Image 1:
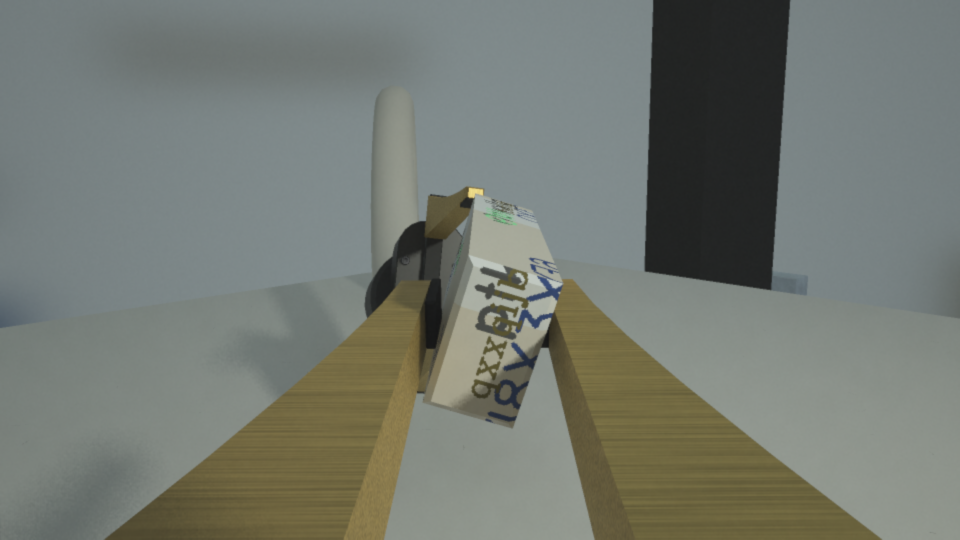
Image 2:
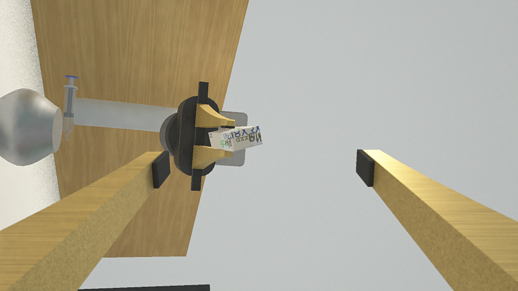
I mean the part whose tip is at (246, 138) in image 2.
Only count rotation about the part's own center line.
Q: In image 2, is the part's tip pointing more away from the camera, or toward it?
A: toward

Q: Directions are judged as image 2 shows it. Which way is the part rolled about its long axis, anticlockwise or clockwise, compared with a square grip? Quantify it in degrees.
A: anticlockwise, 18°

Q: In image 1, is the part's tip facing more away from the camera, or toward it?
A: away

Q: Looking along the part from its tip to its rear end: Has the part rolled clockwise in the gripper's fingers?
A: no
